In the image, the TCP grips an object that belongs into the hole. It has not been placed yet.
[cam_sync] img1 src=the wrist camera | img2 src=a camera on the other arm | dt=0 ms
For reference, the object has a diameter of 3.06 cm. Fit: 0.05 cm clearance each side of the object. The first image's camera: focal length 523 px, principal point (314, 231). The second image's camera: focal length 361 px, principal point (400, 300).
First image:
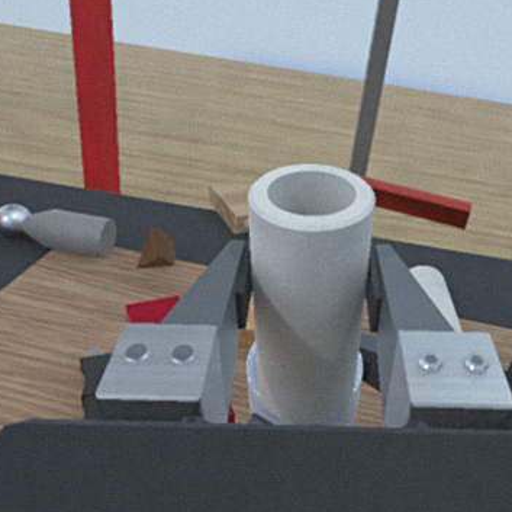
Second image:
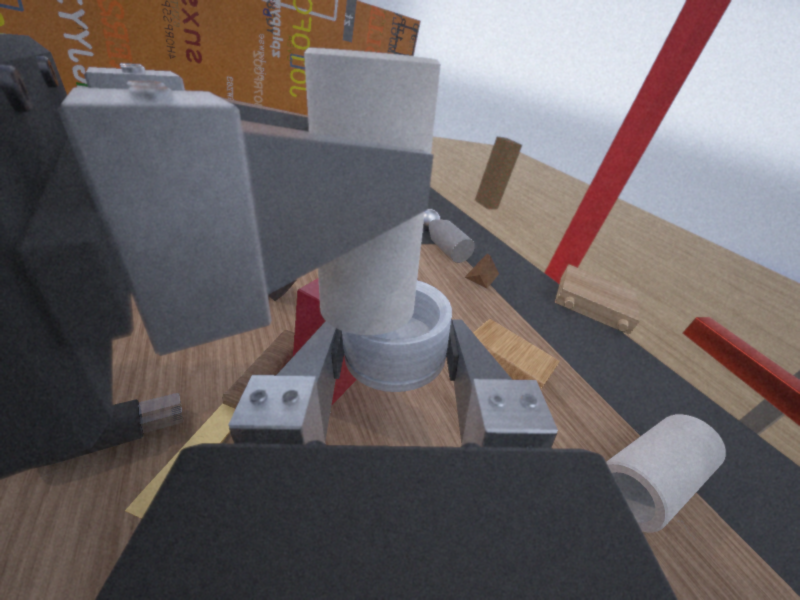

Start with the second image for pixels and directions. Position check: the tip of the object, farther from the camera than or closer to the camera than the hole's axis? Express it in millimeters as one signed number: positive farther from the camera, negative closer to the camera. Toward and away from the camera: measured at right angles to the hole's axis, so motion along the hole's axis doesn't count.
-7
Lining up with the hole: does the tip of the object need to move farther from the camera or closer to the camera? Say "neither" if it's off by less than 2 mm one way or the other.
Farther
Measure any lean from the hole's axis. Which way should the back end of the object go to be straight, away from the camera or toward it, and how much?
Toward the camera, 2 degrees.
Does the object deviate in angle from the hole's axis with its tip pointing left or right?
Left
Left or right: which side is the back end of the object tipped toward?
Right
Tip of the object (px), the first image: (306, 382)
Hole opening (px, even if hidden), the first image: (304, 362)
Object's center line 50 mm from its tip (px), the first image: (310, 254)
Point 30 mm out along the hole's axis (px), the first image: (306, 298)
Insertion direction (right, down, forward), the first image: [-0.03, 0.79, 0.61]
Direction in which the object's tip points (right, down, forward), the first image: [-0.03, 0.82, 0.57]
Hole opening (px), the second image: (396, 306)
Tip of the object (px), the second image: (367, 305)
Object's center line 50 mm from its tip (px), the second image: (371, 143)
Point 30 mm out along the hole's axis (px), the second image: (397, 227)
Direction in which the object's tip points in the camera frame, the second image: [-0.07, 0.83, 0.55]
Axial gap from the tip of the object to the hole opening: 5 mm
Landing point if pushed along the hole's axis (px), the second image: (368, 317)
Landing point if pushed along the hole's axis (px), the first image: (306, 391)
